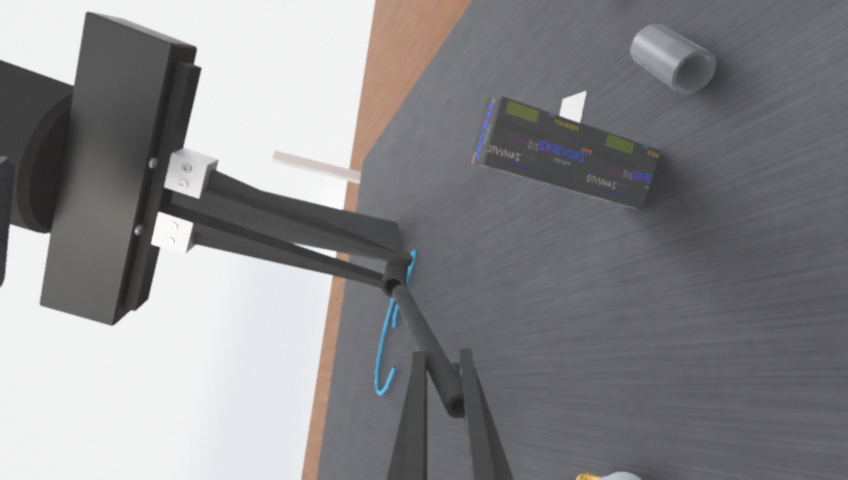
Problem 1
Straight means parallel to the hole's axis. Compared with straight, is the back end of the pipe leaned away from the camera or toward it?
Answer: Toward the camera
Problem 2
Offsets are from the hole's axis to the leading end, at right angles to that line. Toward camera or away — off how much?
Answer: 3.9 mm toward the camera.
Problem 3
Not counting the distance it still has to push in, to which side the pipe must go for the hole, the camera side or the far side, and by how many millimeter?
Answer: To the far side, 3.9 mm.
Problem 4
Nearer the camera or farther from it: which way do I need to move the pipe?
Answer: Farther from it.
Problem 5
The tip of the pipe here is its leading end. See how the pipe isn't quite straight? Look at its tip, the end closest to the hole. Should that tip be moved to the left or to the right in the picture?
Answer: Right
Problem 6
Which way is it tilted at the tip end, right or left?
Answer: left
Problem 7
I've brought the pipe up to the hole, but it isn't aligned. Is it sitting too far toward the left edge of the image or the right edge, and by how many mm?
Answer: The right edge, 3.5 mm
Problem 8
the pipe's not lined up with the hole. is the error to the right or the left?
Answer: to the right
